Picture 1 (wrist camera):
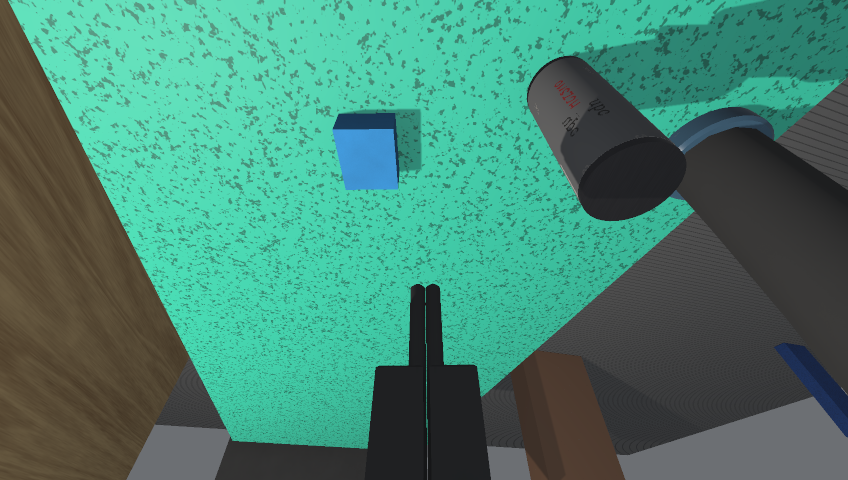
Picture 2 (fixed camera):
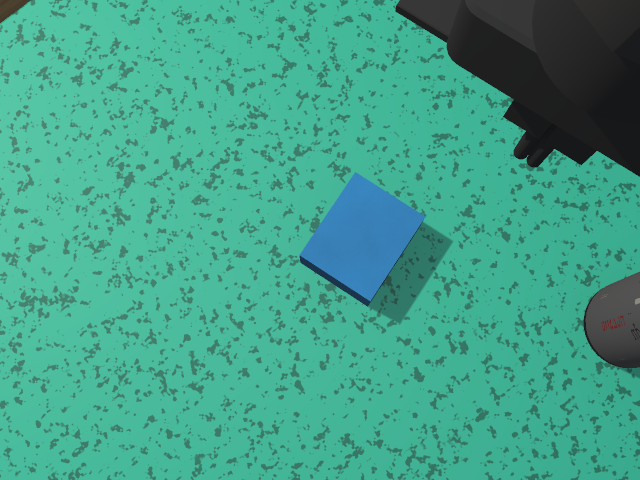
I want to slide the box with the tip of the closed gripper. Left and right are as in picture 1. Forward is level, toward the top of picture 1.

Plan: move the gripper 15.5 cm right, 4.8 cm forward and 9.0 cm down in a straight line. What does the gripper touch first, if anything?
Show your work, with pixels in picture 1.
Path of the gripper's tip: (425, 290) to (717, 95)
Height above the table: 19.6 cm to 10.6 cm
After 12.9 cm, a finger hits the can at (632, 155).
Answer: The can
